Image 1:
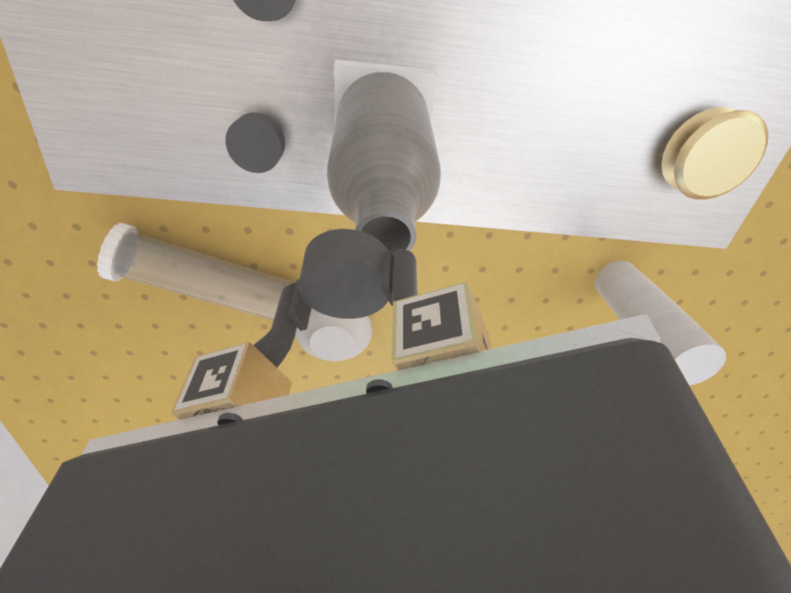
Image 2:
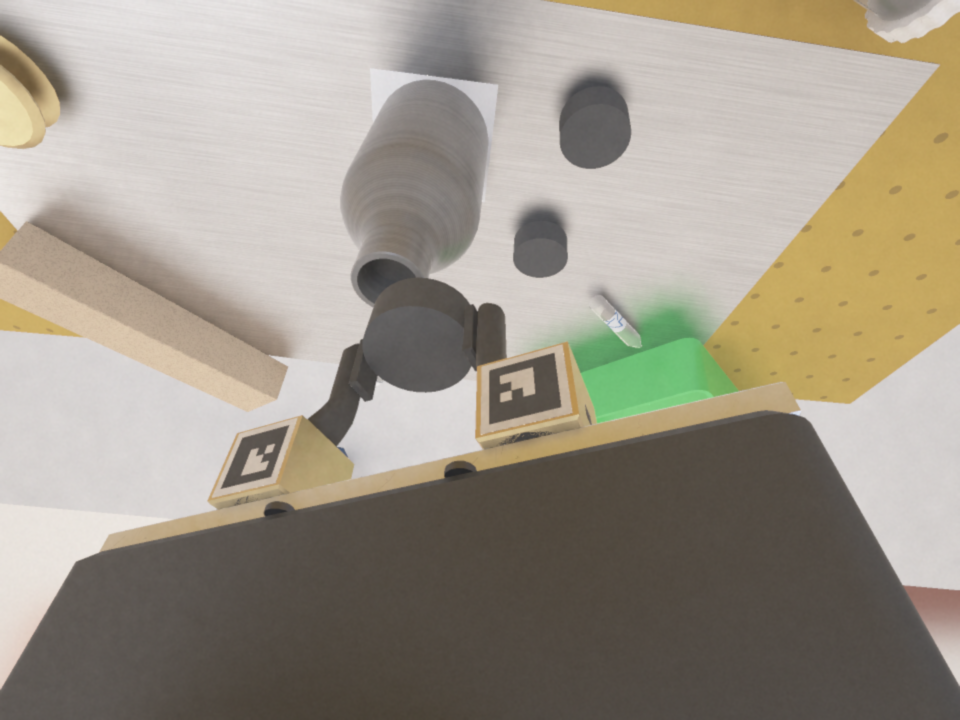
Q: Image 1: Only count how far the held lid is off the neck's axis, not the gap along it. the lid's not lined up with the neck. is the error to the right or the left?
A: to the left

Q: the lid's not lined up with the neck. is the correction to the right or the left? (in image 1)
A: to the right

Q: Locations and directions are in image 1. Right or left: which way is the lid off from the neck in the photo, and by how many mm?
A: Left, 11.6 mm

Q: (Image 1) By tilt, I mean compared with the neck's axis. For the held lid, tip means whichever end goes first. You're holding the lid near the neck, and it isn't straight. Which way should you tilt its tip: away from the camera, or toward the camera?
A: away

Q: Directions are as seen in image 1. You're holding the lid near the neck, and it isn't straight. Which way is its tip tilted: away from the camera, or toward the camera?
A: toward

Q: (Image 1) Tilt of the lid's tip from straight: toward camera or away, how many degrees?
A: Toward, 5°
